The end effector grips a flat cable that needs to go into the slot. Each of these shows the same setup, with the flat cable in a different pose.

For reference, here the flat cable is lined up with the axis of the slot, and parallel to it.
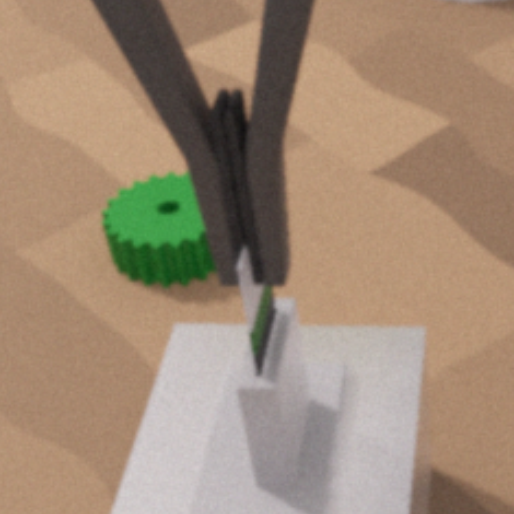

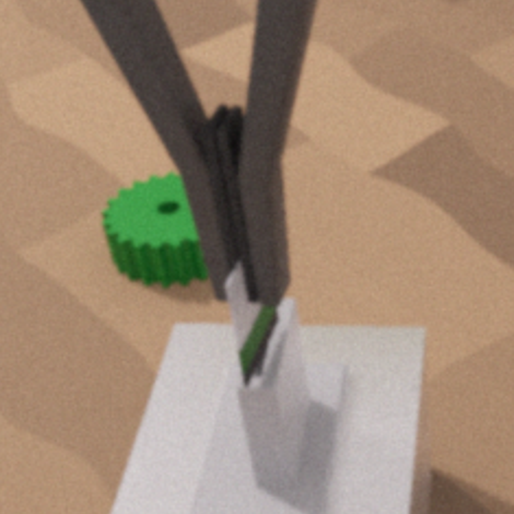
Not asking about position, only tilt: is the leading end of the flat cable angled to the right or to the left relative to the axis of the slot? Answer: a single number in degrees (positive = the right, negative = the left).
0
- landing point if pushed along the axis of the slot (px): (263, 359)
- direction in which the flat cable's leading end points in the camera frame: [0.03, 0.71, 0.70]

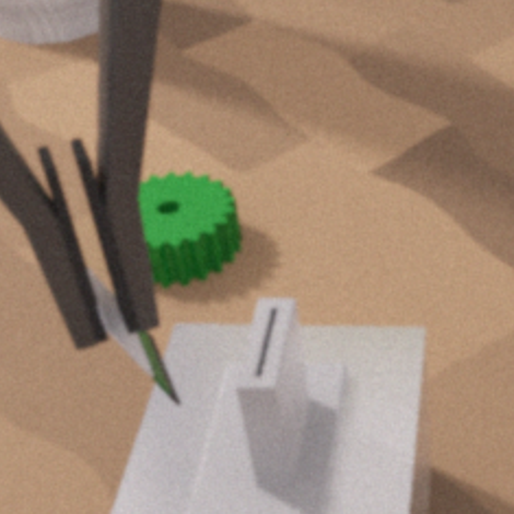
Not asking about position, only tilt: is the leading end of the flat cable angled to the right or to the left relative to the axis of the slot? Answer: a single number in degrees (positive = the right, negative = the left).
21
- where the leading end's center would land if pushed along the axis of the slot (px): (166, 373)
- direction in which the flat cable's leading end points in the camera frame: [0.35, 0.53, 0.77]

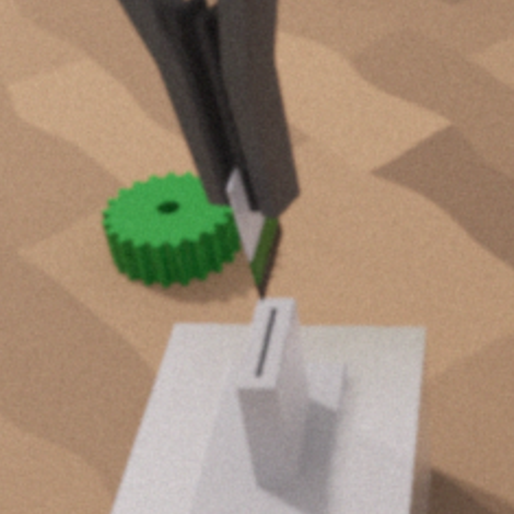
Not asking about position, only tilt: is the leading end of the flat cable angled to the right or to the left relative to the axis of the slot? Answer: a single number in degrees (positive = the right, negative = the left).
6
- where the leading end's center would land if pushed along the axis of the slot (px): (284, 341)
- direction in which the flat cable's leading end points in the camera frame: [0.13, 0.69, 0.71]

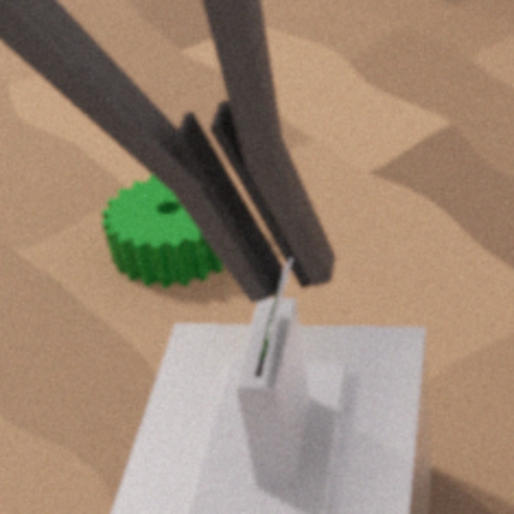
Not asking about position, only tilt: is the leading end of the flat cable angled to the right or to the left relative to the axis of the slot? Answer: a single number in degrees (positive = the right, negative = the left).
-19
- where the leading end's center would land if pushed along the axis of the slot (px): (267, 347)
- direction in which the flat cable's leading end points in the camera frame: [-0.31, 0.68, 0.67]

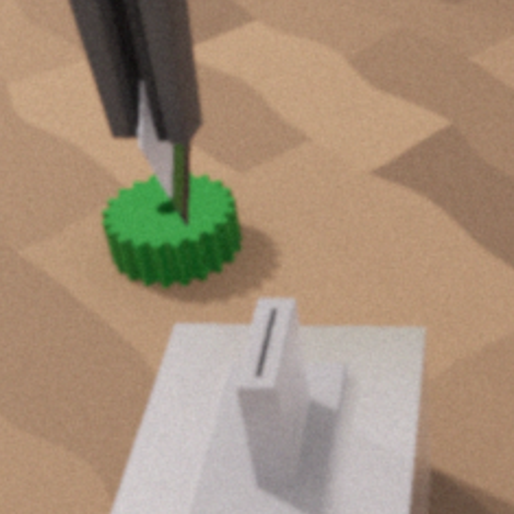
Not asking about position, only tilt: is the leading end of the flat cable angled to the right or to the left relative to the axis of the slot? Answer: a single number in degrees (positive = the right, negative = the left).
11
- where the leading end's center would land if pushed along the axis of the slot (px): (211, 290)
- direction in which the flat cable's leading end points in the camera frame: [0.14, 0.41, 0.90]

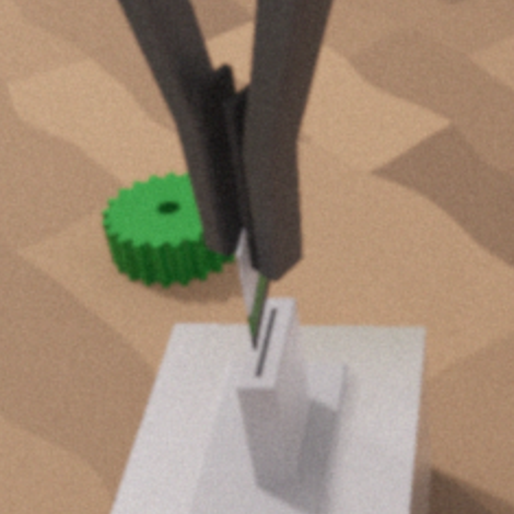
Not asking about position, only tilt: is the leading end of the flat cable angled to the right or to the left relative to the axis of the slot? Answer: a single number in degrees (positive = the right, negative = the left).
0
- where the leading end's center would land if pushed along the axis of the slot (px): (269, 348)
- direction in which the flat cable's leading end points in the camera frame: [0.00, 0.62, 0.79]

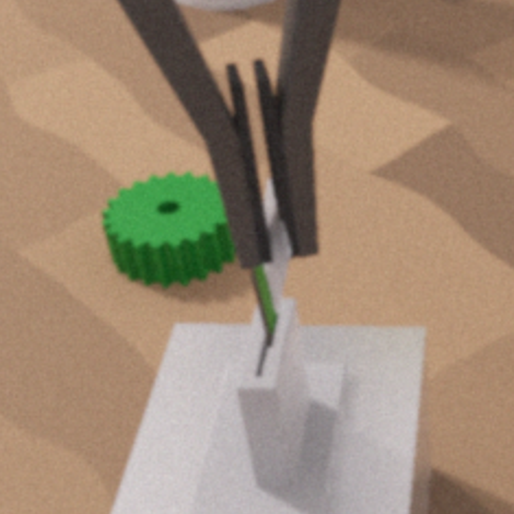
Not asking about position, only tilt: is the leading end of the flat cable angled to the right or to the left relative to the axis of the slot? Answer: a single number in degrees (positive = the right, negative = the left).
-15
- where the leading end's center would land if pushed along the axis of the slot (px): (266, 340)
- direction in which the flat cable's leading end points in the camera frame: [-0.24, 0.66, 0.71]
